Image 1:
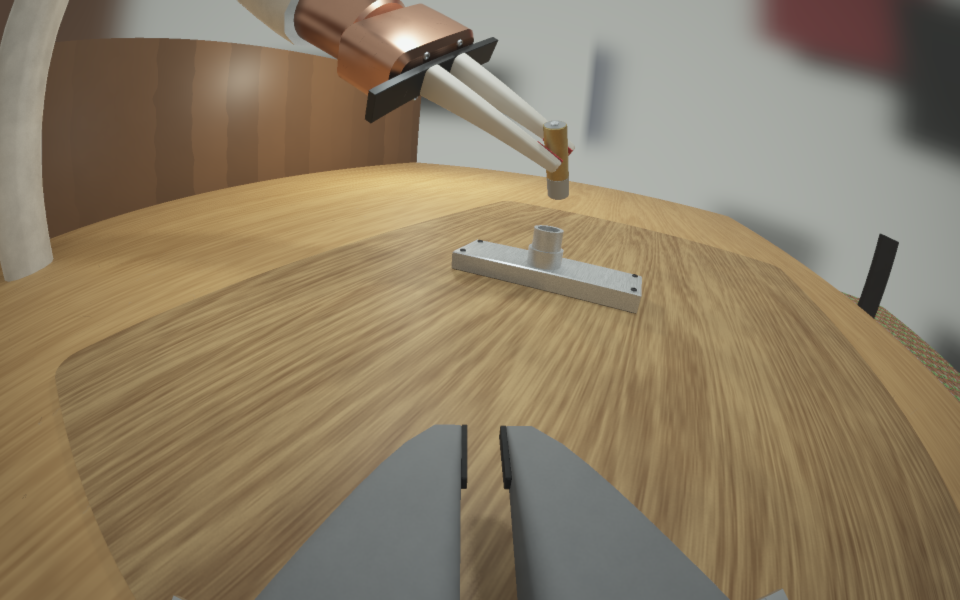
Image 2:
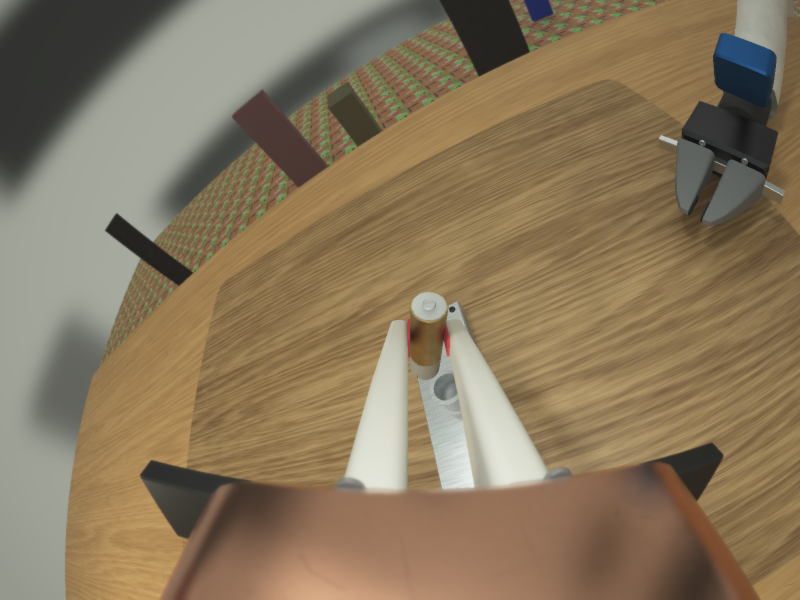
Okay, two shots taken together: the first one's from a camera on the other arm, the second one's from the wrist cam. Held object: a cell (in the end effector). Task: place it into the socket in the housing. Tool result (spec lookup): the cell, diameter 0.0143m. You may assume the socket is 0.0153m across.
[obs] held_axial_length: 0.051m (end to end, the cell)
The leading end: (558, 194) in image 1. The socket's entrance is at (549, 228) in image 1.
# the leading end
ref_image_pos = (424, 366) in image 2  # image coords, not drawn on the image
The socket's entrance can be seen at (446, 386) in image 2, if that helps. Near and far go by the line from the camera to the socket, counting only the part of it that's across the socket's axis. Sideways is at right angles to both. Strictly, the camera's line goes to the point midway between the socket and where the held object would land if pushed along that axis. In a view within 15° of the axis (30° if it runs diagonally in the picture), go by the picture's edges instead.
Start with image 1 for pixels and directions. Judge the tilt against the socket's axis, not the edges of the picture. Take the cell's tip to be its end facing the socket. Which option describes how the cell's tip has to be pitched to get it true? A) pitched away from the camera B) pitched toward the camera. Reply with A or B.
B

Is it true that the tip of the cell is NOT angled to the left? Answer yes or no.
yes

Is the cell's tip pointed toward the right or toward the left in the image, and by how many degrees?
Toward the right, 8.3°
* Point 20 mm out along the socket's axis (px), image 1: (553, 199)
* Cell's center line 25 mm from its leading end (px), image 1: (556, 161)
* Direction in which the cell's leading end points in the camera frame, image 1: [0.16, 0.65, 0.74]
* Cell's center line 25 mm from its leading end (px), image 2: (426, 340)
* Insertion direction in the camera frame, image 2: [0.48, 0.52, 0.71]
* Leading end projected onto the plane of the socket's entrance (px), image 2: (444, 382)
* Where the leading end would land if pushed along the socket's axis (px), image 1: (553, 229)

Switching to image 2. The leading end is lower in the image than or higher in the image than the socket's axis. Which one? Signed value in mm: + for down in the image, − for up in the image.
-1.0

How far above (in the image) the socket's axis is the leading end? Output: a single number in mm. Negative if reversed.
1.0
